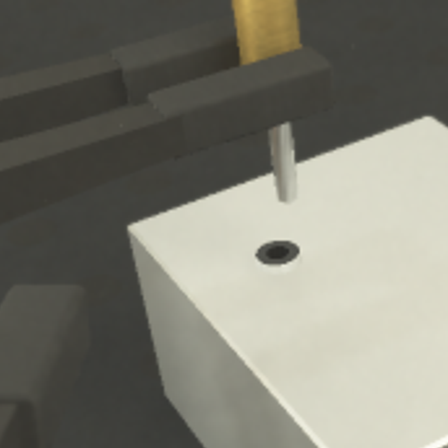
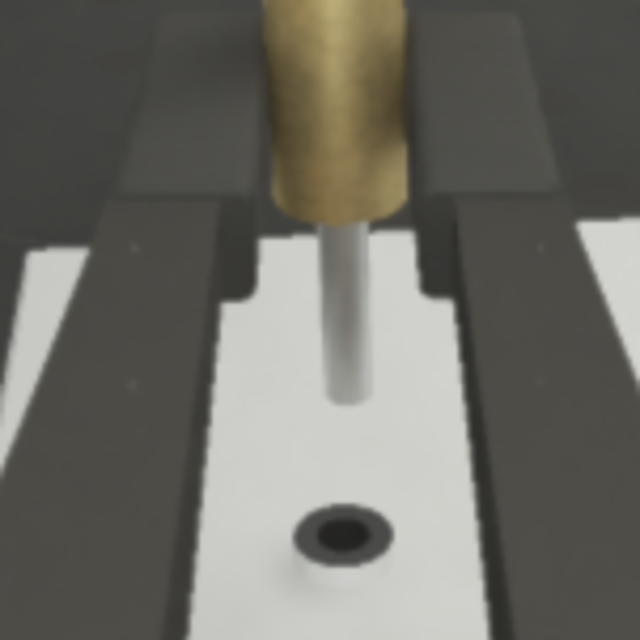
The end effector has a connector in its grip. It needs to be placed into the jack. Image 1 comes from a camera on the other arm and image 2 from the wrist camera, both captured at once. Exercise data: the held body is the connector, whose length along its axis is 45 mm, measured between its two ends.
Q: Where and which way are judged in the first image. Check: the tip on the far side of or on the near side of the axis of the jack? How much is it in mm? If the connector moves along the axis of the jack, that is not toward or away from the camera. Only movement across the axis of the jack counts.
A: far side, 0.5 mm

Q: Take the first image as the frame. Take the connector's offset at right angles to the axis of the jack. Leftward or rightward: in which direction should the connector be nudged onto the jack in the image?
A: Leftward

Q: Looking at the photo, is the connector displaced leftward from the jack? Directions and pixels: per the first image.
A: No

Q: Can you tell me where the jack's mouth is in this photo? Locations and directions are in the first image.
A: x=277, y=252

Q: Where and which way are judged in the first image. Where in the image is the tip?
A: x=288, y=199

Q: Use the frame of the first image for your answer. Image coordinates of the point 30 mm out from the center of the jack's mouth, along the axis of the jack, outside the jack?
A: x=258, y=108

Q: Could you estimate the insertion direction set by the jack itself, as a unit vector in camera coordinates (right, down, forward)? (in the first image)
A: [0.09, 0.78, 0.62]

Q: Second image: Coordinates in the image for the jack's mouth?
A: x=343, y=535

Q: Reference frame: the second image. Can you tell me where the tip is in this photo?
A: x=349, y=397

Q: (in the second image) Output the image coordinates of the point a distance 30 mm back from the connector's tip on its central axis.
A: x=335, y=45

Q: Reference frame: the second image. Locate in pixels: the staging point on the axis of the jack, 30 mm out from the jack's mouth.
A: x=335, y=201

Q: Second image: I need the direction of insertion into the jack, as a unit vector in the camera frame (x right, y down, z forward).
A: [0.01, 0.92, 0.40]

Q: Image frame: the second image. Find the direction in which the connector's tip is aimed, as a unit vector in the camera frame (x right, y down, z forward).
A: [0.03, 0.92, 0.40]

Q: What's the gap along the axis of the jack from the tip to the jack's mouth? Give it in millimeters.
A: 10.9 mm

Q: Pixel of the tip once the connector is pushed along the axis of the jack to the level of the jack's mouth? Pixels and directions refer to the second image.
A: x=351, y=511

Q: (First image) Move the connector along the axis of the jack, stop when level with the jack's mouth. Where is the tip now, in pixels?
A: x=294, y=249

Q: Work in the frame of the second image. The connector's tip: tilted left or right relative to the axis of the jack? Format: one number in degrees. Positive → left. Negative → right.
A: -1

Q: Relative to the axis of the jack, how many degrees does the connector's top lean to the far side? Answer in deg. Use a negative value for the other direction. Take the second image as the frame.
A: 0
